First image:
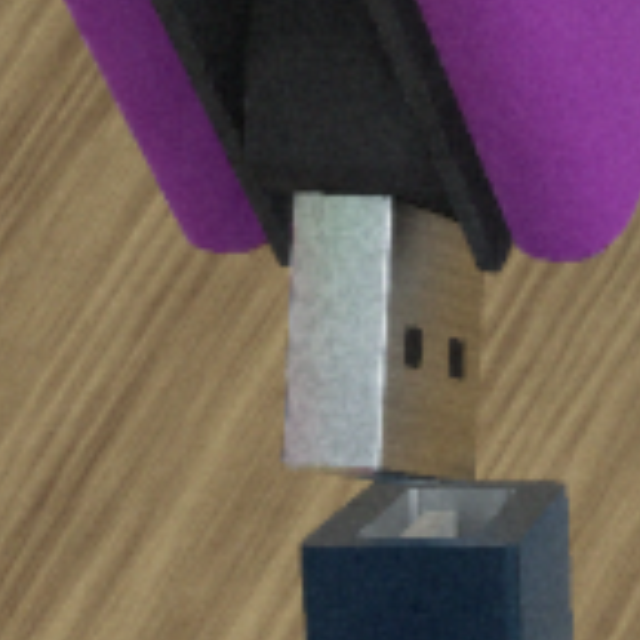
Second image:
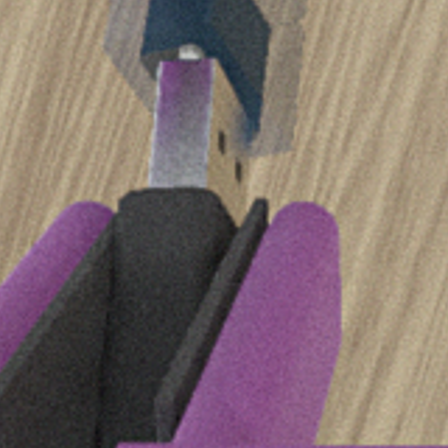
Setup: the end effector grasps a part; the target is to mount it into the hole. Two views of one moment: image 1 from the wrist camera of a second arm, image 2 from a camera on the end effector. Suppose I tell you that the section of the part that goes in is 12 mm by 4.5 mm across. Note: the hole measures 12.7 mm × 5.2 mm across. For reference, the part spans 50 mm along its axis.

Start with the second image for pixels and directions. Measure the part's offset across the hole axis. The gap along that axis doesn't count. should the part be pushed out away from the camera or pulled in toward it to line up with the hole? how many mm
pushed out away from the camera, 3.3 mm

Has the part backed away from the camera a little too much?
No

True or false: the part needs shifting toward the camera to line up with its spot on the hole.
False

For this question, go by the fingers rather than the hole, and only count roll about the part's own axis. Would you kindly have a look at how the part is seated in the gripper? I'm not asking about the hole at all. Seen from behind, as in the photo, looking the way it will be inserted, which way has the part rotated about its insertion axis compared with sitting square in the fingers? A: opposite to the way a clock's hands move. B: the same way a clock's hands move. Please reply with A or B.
A

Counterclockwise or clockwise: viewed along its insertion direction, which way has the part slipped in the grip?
It has slipped counterclockwise in the grip.

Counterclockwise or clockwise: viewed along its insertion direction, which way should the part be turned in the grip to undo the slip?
It should be turned clockwise in the grip.

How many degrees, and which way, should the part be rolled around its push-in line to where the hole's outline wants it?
11° counterclockwise.

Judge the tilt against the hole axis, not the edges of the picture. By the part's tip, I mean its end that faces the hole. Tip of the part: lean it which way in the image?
Right

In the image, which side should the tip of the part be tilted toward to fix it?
Right

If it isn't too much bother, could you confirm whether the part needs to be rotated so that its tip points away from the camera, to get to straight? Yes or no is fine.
Yes
